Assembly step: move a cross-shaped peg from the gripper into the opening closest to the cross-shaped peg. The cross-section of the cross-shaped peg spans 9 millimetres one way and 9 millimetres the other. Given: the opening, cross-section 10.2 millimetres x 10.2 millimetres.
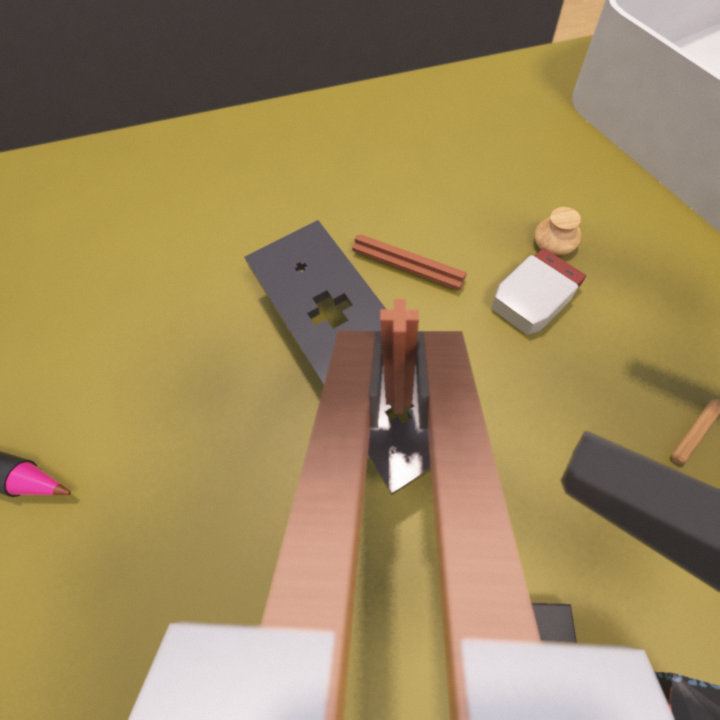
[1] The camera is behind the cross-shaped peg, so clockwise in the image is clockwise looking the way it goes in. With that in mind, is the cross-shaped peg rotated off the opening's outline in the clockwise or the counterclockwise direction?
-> It's rotated off in the clockwise direction.
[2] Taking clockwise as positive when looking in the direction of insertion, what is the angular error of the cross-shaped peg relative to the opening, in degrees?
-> 34°
